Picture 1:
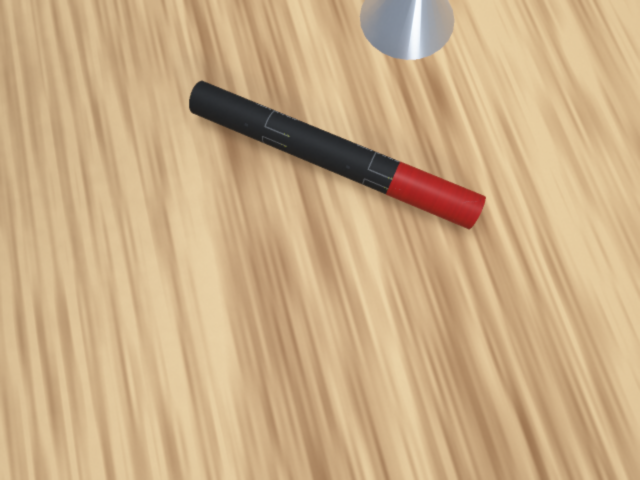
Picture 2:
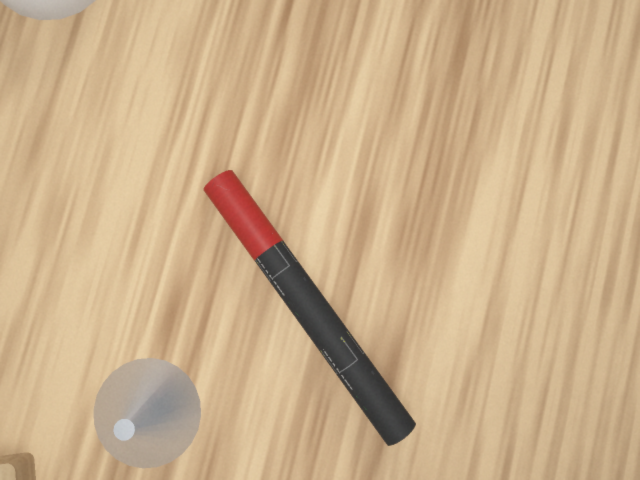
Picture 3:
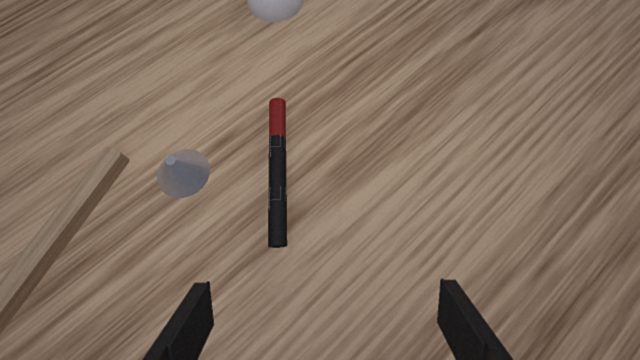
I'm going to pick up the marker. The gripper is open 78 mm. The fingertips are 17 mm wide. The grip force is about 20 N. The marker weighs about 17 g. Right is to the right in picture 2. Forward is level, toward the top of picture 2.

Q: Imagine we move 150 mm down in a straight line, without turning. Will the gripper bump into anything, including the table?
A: No.
